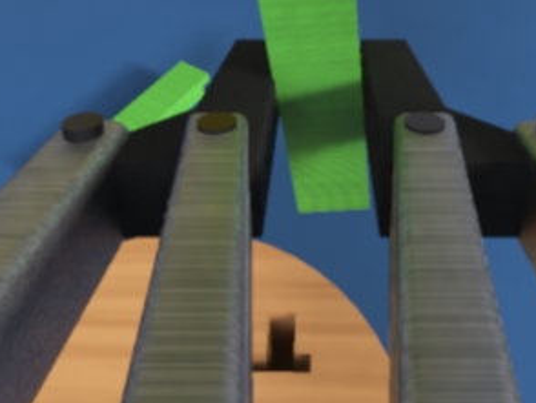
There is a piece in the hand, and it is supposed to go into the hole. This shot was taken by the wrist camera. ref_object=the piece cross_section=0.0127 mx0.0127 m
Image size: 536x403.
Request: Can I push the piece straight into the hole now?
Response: No. Swing the piece's rear end 7° right, pivoting on its bottom. Move the piece 10.1 mm left and 9.6 mm toward the camera. Then push it straight in.
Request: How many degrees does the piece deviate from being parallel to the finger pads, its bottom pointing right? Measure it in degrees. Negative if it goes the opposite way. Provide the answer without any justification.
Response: 5
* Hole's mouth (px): (280, 341)
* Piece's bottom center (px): (333, 182)
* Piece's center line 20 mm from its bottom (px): (324, 105)
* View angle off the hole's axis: 24°
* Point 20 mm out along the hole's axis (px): (279, 295)
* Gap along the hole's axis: 44.0 mm
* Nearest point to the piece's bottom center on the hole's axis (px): (276, 226)
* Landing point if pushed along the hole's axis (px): (326, 300)
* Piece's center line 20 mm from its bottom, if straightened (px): (338, 106)
